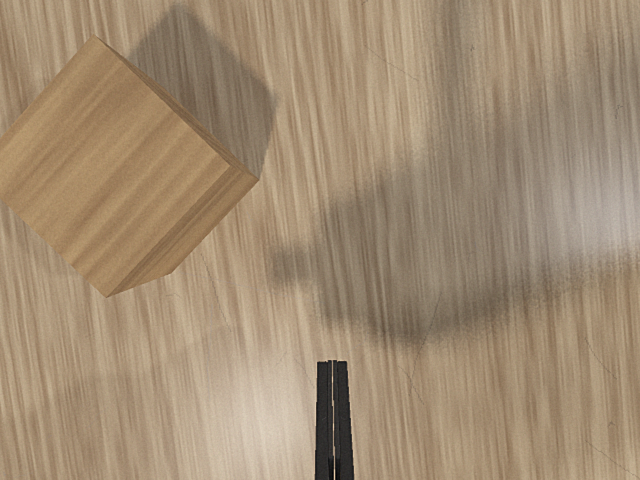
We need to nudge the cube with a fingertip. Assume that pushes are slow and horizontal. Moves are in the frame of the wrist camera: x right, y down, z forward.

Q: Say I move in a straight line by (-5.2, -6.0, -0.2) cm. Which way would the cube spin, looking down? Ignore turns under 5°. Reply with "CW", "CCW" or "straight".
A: CCW

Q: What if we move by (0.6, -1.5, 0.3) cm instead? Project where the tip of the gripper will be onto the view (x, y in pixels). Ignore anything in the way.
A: (349, 332)

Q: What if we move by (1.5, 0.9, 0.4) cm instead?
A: (378, 403)
